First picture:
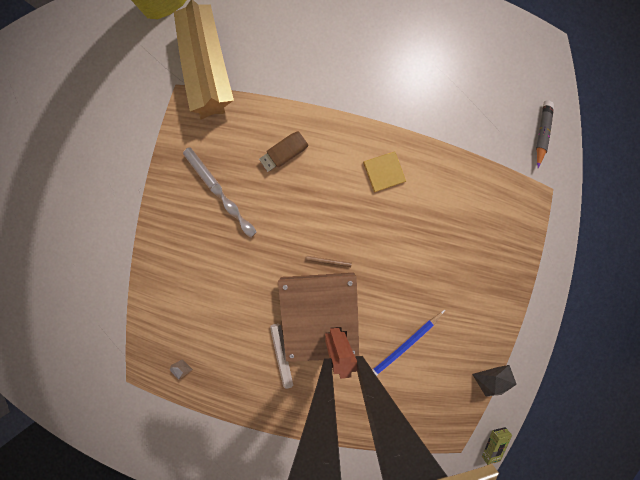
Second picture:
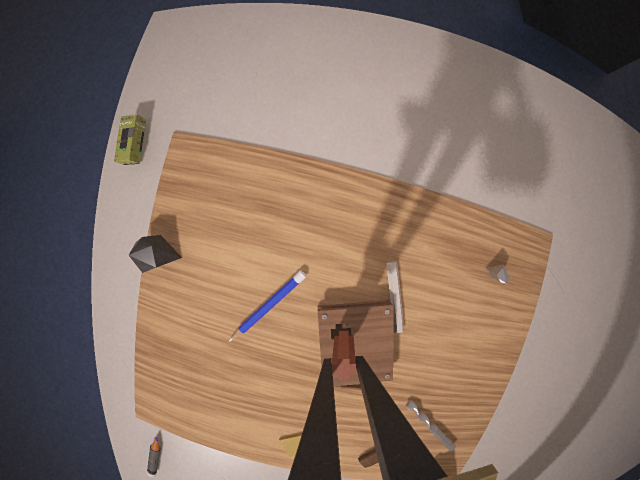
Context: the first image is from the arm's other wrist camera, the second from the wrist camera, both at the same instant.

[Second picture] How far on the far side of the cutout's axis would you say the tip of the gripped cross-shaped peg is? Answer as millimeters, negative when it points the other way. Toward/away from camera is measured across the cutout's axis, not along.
+3.2
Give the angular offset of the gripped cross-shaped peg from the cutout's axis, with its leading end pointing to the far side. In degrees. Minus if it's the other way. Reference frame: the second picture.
+1
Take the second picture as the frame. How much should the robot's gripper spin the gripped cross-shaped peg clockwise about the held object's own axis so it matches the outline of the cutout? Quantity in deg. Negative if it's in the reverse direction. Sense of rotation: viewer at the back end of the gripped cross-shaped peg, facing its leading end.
0
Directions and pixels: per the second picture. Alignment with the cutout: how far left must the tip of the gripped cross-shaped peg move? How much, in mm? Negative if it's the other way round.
+1.2
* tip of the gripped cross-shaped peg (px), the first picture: [334, 336]
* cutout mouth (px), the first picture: [336, 336]
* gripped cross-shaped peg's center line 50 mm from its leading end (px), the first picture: [344, 365]
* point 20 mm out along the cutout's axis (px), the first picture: [337, 346]
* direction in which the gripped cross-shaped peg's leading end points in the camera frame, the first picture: [-0.08, -0.07, 0.99]
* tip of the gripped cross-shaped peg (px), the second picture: [344, 339]
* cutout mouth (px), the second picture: [341, 333]
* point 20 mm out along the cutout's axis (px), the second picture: [343, 342]
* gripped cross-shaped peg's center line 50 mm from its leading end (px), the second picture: [343, 366]
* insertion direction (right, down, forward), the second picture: [0.00, -0.04, 1.00]
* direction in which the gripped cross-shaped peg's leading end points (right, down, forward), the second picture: [0.08, -0.04, 1.00]
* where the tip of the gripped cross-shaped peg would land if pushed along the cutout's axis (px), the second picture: [343, 336]
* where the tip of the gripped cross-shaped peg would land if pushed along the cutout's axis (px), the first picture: [334, 333]
